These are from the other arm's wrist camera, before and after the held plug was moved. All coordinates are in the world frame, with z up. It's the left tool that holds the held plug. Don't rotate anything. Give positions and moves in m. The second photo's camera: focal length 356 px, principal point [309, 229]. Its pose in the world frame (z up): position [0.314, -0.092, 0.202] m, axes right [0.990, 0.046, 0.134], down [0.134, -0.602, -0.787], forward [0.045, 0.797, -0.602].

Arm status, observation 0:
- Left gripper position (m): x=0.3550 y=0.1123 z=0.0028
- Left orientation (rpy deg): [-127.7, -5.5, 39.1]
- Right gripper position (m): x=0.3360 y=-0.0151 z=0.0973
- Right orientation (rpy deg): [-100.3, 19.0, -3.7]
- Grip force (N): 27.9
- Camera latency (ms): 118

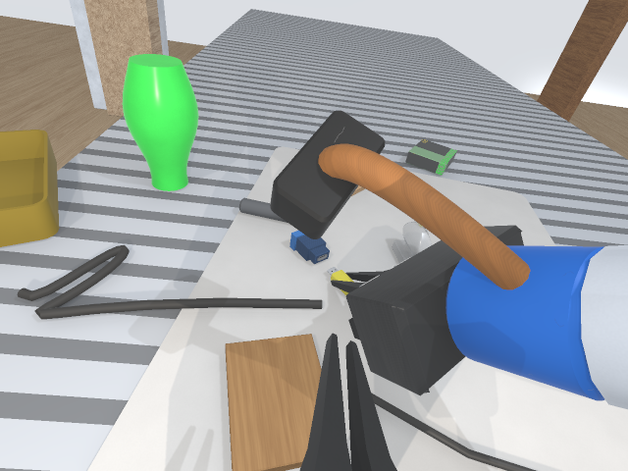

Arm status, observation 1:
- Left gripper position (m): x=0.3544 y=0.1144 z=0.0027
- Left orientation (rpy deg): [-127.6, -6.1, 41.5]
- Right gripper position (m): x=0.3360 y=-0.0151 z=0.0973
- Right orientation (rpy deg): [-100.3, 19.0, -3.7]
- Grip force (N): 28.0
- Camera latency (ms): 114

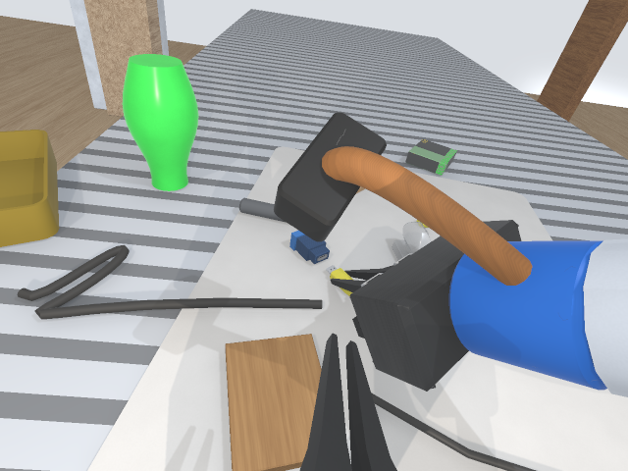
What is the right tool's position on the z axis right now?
0.0973

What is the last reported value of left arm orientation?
[-127.6, -6.1, 41.5]
